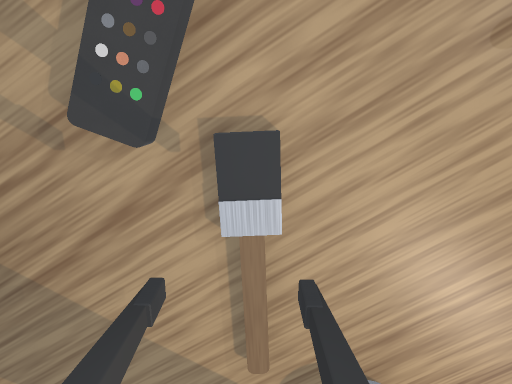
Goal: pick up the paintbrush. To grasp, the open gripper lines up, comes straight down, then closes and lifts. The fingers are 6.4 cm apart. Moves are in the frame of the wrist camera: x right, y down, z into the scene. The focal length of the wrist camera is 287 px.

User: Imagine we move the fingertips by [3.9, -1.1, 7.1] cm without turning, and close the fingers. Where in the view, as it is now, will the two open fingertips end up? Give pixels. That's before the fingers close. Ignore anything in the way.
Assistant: [249, 240] and [337, 241]

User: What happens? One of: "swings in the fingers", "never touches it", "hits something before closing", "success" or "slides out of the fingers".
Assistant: hits something before closing
